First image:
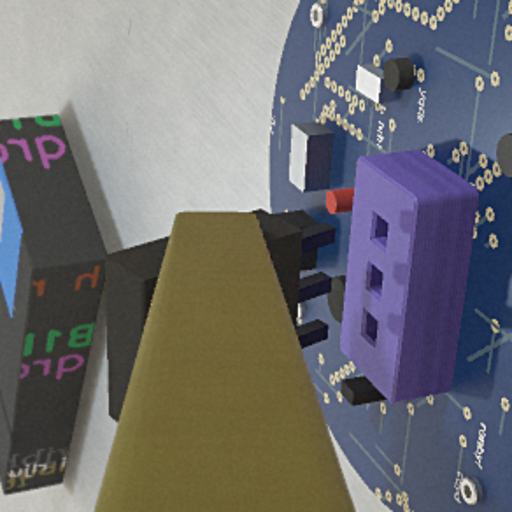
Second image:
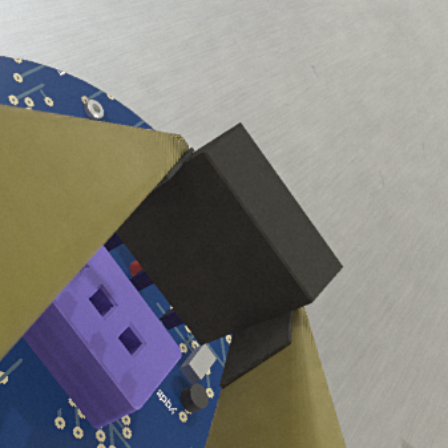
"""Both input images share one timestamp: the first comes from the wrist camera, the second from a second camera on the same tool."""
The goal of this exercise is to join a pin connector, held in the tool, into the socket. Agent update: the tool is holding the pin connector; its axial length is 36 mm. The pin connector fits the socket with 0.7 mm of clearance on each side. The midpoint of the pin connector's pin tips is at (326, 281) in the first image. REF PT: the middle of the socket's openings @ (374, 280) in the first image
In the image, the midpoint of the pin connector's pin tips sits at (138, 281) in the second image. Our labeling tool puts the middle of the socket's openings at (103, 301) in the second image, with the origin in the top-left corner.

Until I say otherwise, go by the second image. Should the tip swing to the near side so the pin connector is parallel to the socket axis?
Yes

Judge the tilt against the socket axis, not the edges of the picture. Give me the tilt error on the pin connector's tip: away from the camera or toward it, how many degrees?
Away from the camera, 15°

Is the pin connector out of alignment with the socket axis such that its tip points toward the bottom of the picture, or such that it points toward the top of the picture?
Up

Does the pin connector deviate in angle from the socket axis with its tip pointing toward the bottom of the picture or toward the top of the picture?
Up

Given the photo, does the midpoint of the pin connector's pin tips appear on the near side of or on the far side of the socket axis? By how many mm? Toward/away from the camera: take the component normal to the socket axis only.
Far side, 1.5 mm

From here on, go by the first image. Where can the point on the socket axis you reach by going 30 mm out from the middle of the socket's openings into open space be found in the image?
(185, 311)

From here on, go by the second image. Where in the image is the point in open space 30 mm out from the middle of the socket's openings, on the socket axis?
(237, 224)

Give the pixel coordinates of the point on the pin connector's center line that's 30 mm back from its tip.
(251, 224)

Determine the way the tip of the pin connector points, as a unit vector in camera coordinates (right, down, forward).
[-0.65, 0.32, 0.69]

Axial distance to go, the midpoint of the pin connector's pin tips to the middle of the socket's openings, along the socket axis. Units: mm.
7.2 mm

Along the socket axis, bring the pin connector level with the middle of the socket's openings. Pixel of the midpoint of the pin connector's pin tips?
(108, 298)

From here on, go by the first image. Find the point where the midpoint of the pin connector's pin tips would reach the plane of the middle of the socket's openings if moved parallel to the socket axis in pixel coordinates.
(369, 274)

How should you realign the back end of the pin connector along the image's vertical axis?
Tilt it up
